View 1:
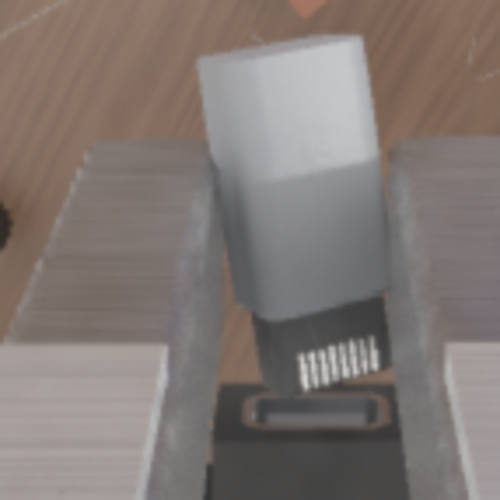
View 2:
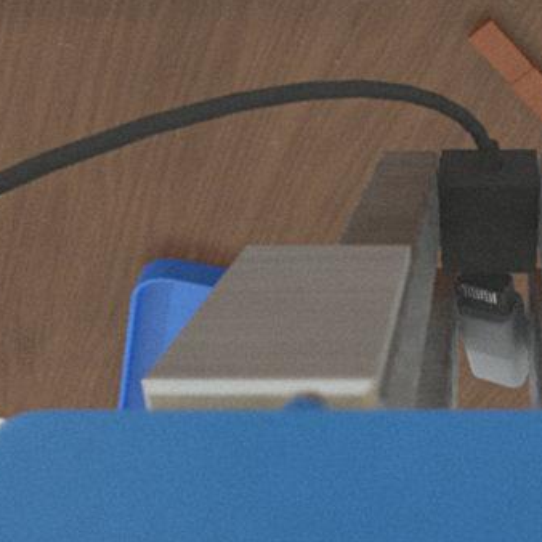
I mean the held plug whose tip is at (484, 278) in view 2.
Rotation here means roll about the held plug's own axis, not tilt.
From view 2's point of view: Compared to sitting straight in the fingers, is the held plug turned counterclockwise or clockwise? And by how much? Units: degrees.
25 deg clockwise

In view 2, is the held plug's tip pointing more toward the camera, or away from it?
Toward

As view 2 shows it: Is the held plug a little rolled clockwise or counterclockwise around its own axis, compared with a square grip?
Clockwise

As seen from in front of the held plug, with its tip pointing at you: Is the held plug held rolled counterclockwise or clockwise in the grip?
Clockwise

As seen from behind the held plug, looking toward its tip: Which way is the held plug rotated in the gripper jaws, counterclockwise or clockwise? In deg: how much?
25 deg counterclockwise
